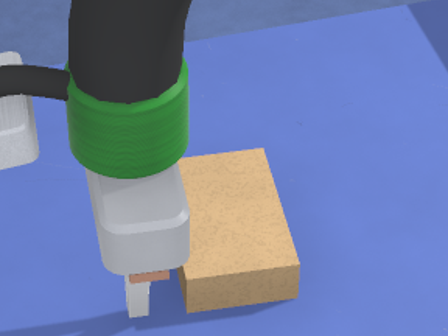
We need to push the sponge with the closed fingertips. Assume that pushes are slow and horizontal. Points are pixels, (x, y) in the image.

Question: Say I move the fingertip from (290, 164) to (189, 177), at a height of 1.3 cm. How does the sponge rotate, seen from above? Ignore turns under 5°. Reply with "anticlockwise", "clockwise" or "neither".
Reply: anticlockwise
